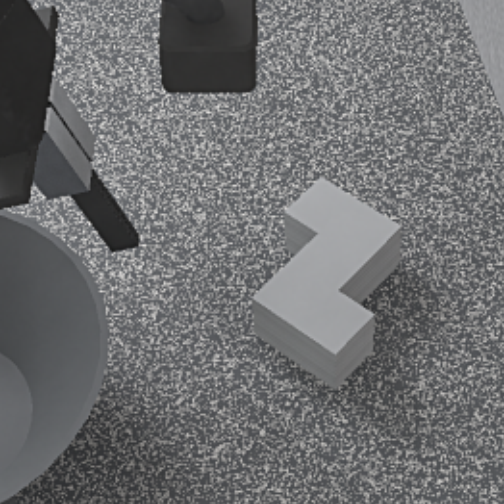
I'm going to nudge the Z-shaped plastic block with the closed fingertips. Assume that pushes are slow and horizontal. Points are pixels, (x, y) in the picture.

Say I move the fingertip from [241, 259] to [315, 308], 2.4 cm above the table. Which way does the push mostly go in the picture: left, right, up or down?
right

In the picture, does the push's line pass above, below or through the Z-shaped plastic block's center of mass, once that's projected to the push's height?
Below it

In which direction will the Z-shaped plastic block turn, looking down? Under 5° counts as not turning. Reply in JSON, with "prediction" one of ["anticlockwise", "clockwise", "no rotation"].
{"prediction": "anticlockwise"}
